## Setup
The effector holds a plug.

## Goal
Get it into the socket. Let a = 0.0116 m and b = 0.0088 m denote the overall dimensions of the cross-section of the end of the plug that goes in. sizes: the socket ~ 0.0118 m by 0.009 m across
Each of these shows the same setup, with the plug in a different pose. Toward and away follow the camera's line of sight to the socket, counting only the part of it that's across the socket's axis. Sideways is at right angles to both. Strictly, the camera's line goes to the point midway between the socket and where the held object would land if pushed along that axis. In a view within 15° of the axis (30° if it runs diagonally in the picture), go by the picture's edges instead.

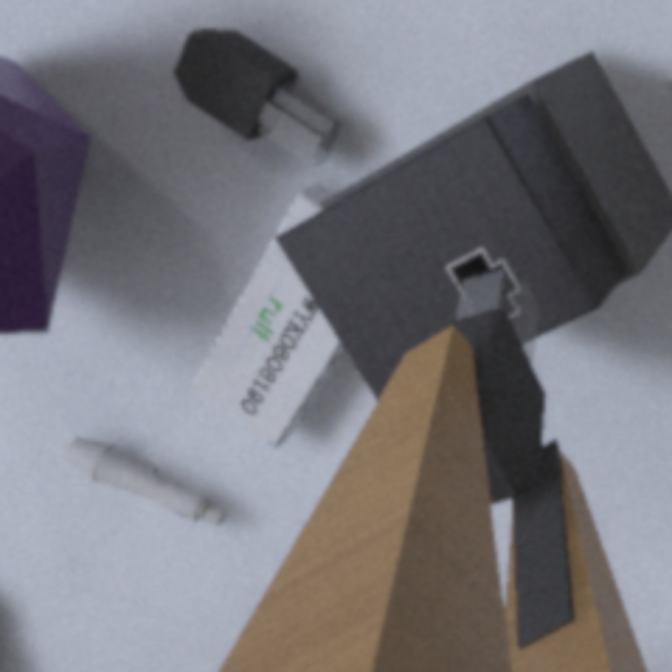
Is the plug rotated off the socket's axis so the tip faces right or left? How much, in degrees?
13 degrees left

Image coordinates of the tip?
[499, 304]

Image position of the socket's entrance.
[483, 289]

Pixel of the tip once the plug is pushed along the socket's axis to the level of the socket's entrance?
[534, 269]

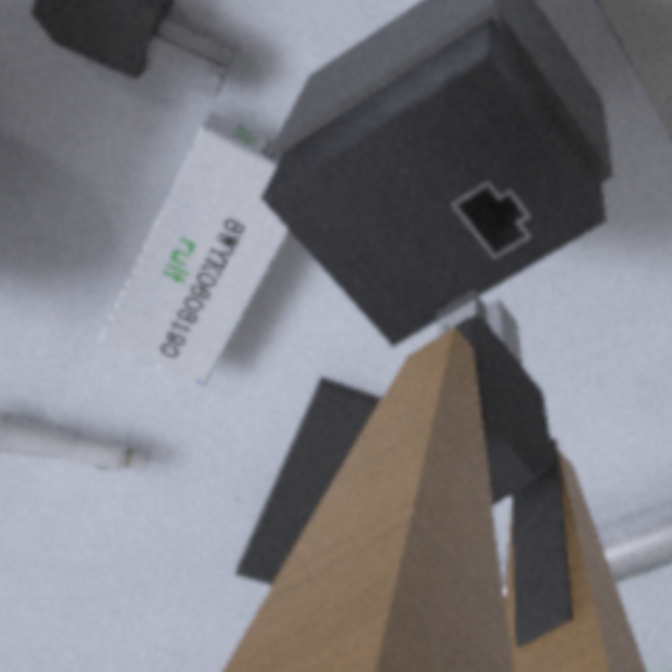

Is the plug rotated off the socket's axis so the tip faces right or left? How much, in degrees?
4 degrees left

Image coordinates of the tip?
[478, 328]

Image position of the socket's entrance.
[491, 220]

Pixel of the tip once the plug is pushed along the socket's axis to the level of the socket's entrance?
[486, 239]

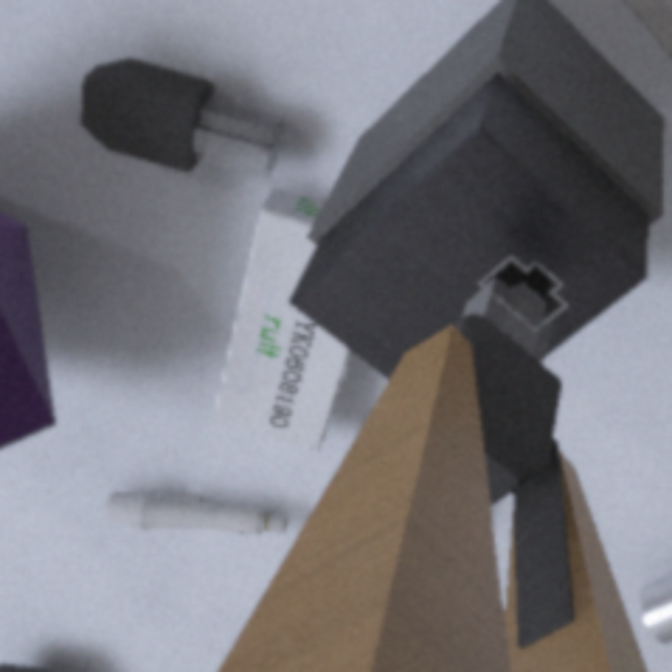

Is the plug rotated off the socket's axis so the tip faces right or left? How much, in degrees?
2 degrees right

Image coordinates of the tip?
[510, 312]

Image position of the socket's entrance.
[523, 294]

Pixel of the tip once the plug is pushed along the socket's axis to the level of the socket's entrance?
[517, 277]

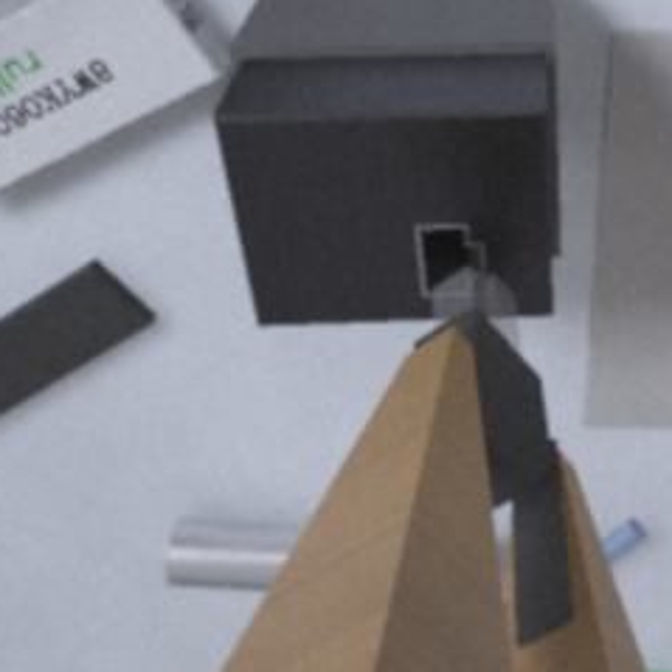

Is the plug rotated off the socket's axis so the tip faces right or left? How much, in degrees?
4 degrees left

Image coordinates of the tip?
[474, 301]

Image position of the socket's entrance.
[444, 261]

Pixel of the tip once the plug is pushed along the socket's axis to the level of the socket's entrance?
[475, 277]

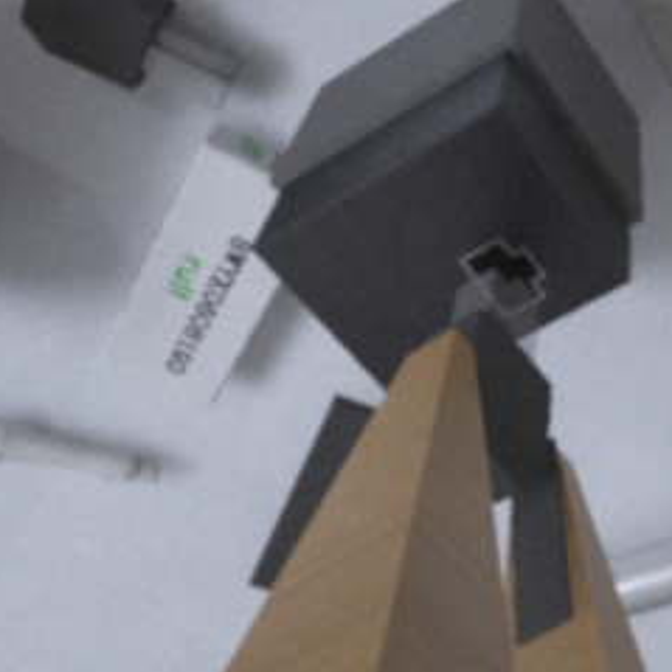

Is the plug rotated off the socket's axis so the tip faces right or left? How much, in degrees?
0 degrees

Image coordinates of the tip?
[499, 304]

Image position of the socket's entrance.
[503, 278]

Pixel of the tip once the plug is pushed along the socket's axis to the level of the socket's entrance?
[503, 278]

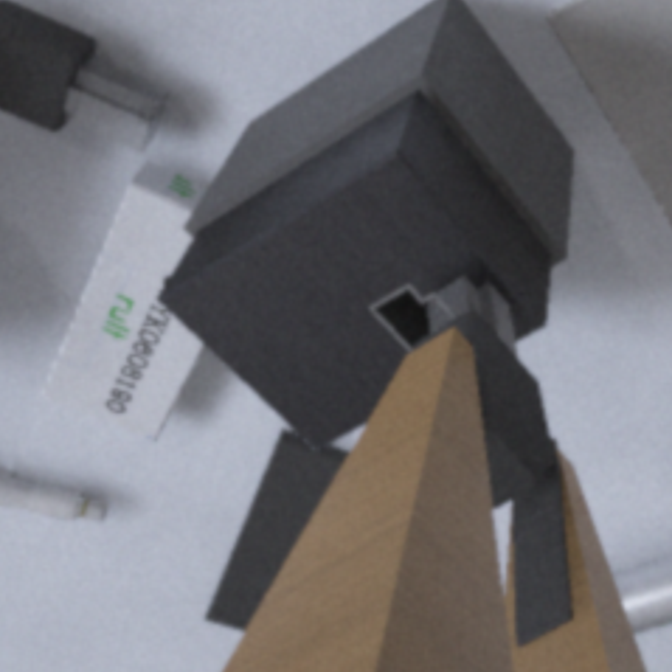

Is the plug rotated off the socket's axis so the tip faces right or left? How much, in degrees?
9 degrees left

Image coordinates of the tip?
[468, 312]

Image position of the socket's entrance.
[415, 324]

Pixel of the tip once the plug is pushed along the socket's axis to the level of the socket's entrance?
[469, 308]

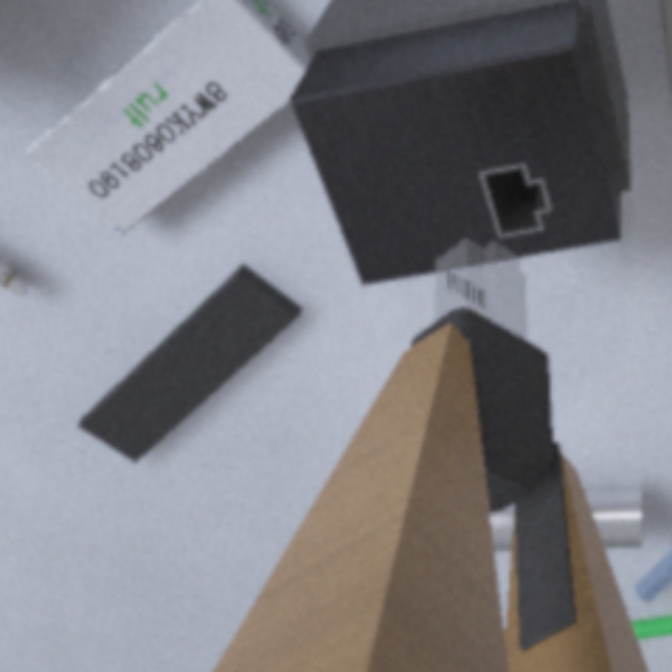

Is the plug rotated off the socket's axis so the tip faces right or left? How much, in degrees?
7 degrees left

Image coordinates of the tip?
[481, 266]

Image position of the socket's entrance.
[511, 201]

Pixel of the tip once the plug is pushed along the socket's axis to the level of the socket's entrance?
[496, 182]

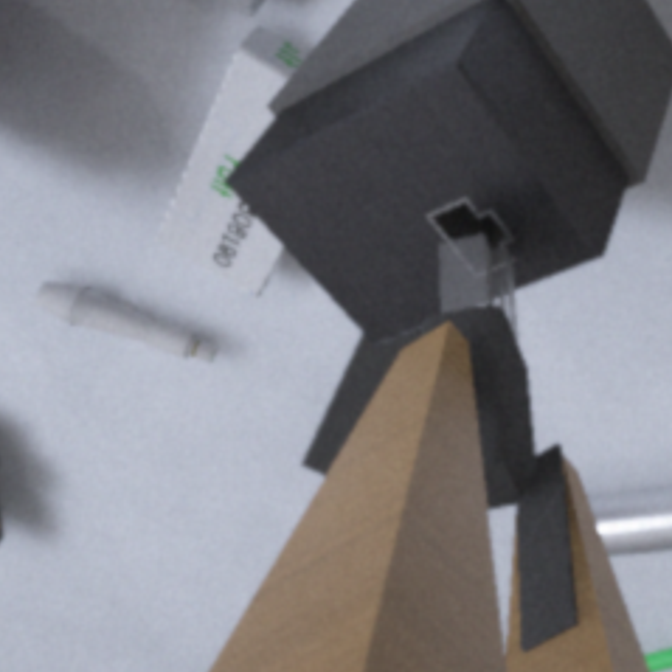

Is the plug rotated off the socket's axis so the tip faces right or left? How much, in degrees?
21 degrees left

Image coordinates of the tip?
[471, 263]

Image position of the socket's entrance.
[471, 238]

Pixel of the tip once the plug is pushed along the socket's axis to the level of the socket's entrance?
[481, 243]
